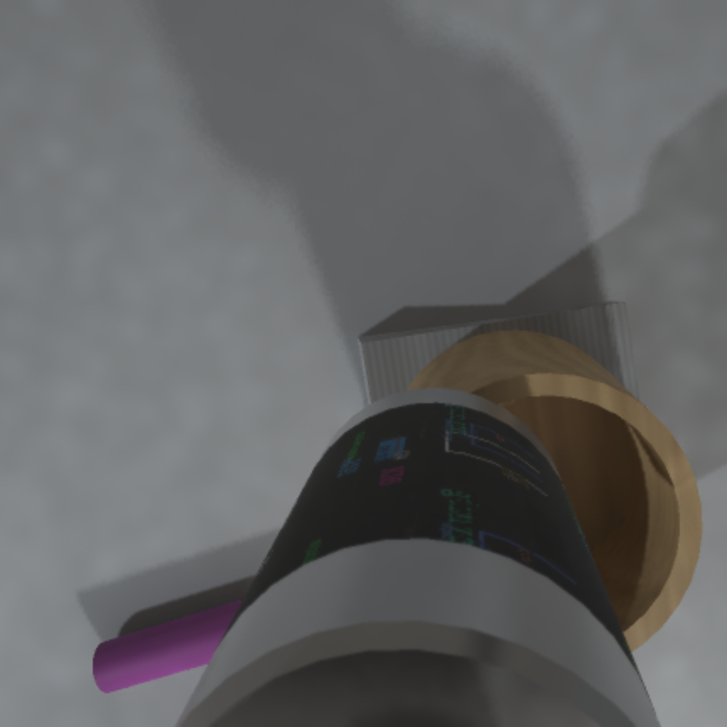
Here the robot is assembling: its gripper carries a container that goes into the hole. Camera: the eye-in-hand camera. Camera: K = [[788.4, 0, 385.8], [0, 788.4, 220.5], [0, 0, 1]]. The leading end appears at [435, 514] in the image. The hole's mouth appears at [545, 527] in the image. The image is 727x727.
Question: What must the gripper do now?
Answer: Tilt the container's rear end 3° right and 4° to the far side, pivoting on its leading end. Move the container 26.2 mm right and 13.3 mm to the far side. Then push it straight in.
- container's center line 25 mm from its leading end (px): [433, 557]
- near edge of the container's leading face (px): [403, 398]
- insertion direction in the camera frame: [0.01, -0.06, 1.00]
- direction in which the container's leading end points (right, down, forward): [0.08, -0.01, 1.00]
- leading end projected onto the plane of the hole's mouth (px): [434, 506]
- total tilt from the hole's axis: 5°
